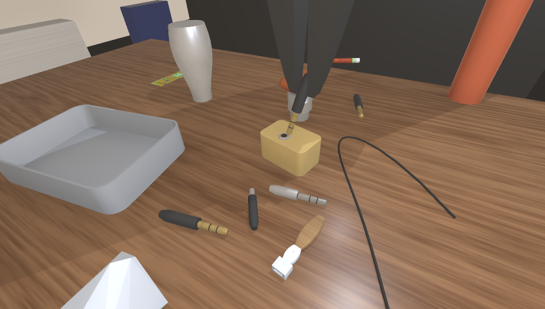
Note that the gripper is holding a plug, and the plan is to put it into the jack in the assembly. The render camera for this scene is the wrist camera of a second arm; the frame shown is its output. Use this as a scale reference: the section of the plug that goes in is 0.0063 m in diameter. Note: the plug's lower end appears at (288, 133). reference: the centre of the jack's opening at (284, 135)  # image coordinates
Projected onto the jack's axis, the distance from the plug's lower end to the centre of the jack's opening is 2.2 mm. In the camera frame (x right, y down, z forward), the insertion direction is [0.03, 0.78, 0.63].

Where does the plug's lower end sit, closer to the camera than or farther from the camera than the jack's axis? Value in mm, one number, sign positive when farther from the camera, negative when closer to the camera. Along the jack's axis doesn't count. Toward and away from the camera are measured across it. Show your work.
Tip at (288, 133), jack at (284, 135)
Gap along the axis ≈ 2.2 mm
Pushed straight in, it lands at (288, 135)
Its miss has a component of 0.5 px farther from the camera
Scale that way ≈ 0.49 px/mm
Offset = 0.5 / 0.49 = 1.0 mm
Final answer: 1.0
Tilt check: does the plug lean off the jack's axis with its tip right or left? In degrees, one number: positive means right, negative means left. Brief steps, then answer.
Tip at (288, 133)
50 mm back along its center line: (302, 93)
If it were straight, that would be at (289, 92)
The difference has a component of 13.2 px right
At about 0.97 px/mm, that's 13.2 / 0.97 = 13.6 mm
Its back end leans asin(13.6 / 50) = 16° that way, so its tip points left
Final answer: -16
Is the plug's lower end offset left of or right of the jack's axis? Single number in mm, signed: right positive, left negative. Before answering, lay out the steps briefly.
Tip at (288, 133), jack at (284, 135)
Gap along the axis ≈ 2.2 mm
Pushed straight in, it lands at (288, 135)
Its miss has a component of 4.7 px right
Scale that way ≈ 0.87 px/mm
Offset = 4.7 / 0.87 = 5.4 mm
Final answer: 5.4
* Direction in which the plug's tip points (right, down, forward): [-0.24, 0.77, 0.59]
